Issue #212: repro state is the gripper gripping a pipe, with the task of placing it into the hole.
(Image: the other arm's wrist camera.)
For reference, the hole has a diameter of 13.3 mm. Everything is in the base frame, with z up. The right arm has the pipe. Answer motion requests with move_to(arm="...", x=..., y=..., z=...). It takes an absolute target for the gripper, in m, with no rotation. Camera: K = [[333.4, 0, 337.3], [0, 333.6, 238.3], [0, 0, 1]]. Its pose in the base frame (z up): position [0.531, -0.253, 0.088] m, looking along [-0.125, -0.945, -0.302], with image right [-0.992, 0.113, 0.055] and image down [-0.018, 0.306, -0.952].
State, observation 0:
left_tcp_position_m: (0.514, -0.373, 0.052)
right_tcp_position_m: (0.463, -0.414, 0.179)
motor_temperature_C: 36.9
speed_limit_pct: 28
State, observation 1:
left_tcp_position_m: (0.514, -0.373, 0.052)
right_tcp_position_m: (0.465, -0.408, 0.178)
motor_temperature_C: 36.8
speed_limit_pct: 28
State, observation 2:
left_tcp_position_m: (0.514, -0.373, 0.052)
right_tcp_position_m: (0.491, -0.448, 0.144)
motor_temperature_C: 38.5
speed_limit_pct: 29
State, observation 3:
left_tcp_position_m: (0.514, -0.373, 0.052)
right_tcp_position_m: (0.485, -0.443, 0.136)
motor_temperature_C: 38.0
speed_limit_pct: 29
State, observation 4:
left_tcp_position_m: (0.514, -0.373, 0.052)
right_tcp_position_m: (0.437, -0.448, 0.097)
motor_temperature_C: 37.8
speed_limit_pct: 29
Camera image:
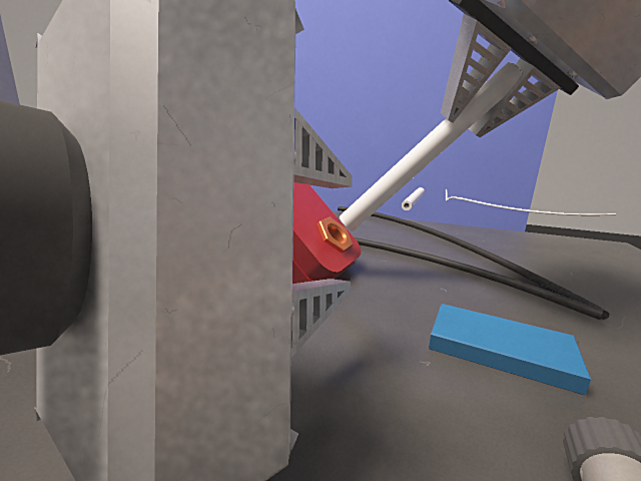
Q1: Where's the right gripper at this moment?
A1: (0.437, -0.448, 0.097)
